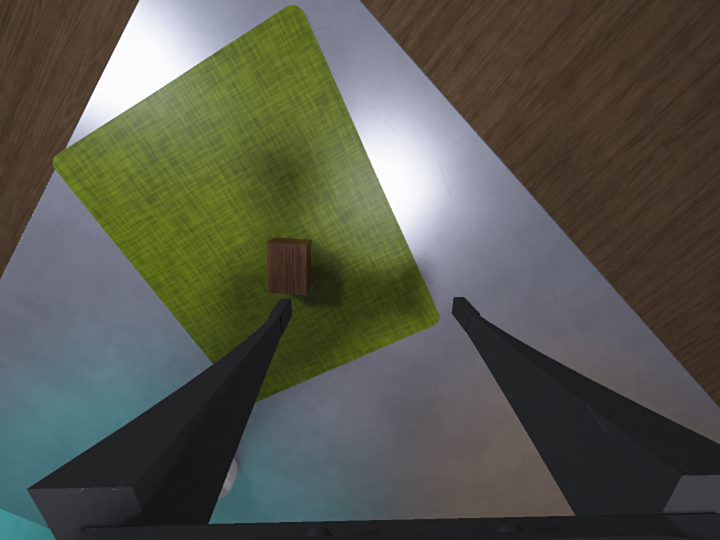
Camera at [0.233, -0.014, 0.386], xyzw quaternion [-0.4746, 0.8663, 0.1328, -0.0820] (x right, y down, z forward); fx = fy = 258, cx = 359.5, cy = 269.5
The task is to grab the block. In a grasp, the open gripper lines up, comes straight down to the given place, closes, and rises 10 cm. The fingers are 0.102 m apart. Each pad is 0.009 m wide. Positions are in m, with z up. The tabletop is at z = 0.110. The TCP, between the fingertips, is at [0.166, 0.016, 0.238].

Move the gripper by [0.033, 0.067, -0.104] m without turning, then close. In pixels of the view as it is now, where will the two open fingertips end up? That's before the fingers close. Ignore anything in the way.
[243, 269] and [343, 268]

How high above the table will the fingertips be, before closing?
0.024 m

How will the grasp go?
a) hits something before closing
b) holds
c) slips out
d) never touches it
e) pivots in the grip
b

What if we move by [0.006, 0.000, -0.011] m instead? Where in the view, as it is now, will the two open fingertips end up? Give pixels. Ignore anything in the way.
[290, 293] and [442, 291]

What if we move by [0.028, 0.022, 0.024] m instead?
[215, 307] and [407, 305]

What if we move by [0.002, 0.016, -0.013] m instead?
[275, 308] and [423, 307]

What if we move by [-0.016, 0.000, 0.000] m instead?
[306, 325] and [462, 323]
